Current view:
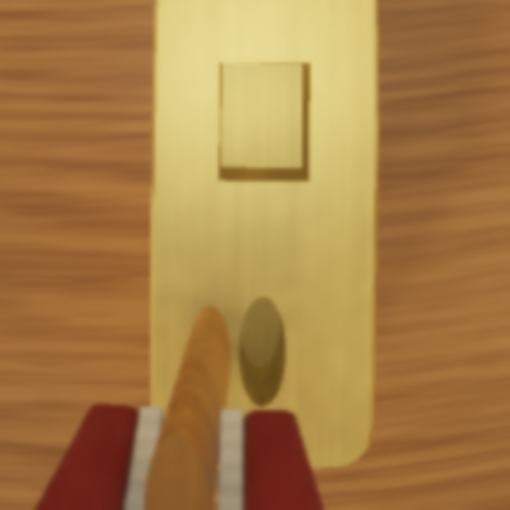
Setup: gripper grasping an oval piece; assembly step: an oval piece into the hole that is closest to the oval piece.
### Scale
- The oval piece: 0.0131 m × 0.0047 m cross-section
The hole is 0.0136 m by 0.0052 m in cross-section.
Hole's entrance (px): [262, 352]
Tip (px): [209, 360]
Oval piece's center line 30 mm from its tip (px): [182, 484]
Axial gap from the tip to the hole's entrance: 3.1 mm
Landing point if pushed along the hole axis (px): [210, 351]

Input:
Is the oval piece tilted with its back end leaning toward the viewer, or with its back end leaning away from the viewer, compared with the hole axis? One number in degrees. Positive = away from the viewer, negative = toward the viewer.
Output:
+2

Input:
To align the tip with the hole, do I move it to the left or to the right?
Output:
Right

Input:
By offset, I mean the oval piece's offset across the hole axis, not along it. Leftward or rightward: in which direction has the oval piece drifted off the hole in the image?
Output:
Leftward

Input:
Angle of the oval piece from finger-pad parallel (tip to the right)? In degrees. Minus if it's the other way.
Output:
+2
